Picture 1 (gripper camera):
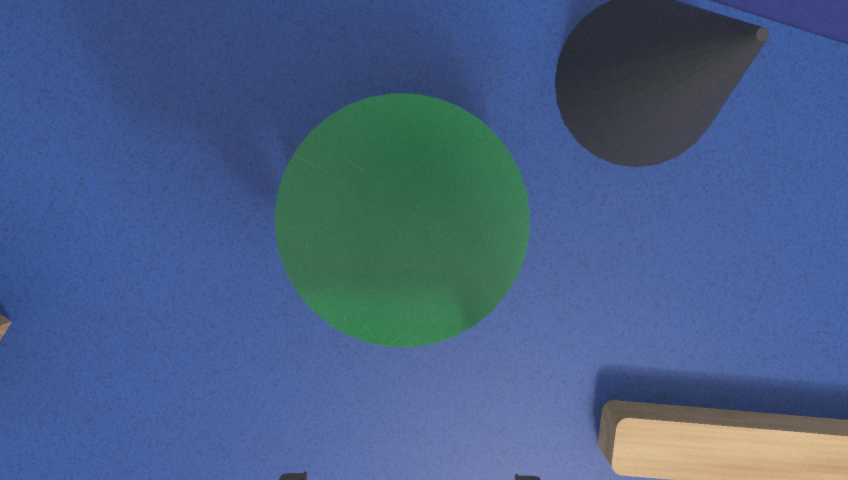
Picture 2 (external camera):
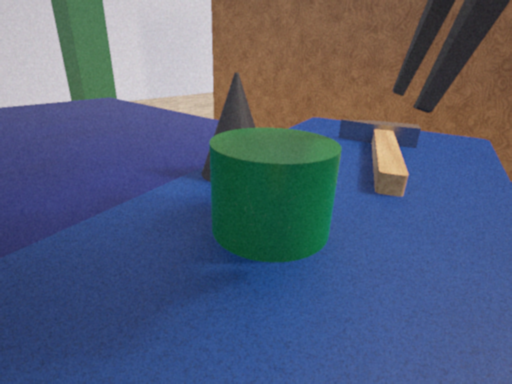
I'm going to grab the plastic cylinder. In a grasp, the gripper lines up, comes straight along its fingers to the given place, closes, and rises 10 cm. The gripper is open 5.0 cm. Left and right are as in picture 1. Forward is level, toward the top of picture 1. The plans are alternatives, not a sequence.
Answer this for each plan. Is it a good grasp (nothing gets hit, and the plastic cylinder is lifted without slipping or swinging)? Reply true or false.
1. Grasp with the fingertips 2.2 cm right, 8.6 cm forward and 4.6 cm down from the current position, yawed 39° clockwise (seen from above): false
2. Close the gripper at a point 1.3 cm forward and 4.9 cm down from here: false
